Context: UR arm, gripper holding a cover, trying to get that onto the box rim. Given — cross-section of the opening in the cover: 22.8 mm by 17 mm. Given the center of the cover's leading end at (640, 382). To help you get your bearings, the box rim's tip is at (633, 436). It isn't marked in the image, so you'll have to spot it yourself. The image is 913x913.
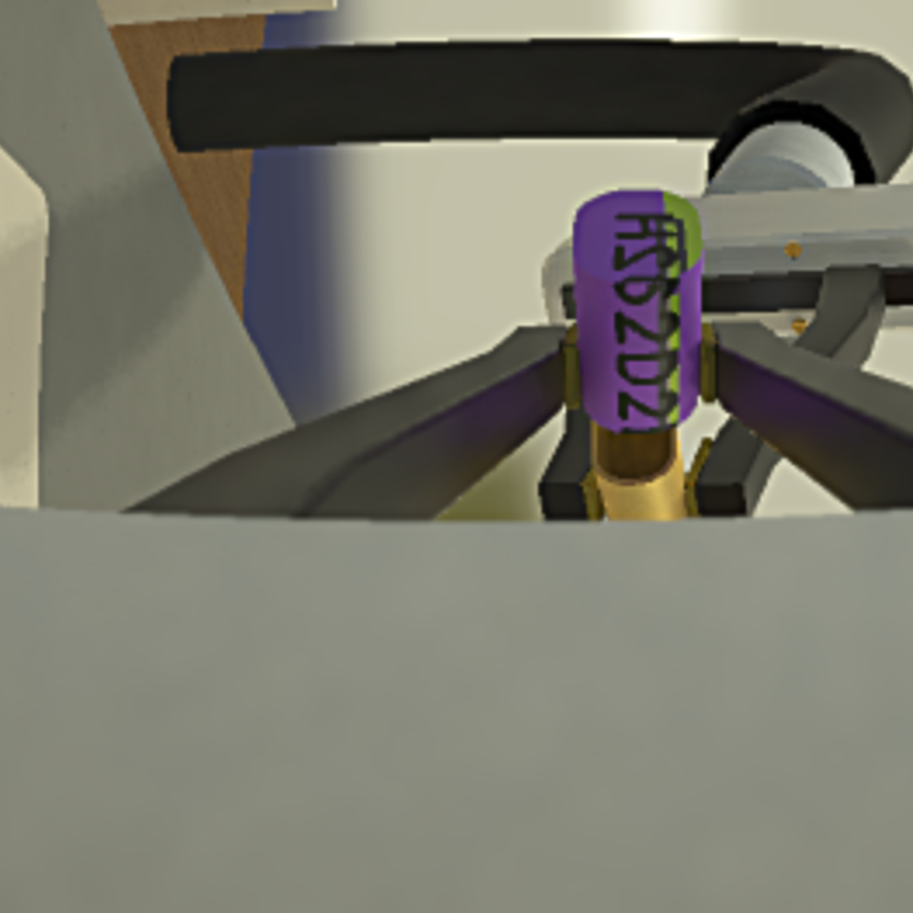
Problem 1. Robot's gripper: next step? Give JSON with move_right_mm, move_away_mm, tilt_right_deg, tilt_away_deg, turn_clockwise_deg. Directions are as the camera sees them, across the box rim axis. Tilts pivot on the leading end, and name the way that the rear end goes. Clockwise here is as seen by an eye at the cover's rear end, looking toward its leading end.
{"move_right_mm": -3.2, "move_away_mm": 1.0, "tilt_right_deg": -8, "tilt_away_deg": -6, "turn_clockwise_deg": 0}
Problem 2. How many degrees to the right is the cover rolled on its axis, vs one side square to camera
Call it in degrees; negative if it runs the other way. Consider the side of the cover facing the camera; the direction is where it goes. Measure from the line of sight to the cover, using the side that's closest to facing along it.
0.0
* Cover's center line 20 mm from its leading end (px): (638, 289)
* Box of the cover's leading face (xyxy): [582, 334, 698, 435]
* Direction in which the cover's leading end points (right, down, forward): [0.01, 0.79, 0.61]
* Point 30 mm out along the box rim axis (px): (608, 325)
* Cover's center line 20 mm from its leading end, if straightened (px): (623, 300)
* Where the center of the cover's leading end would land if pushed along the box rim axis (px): (651, 437)
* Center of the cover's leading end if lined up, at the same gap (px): (621, 382)
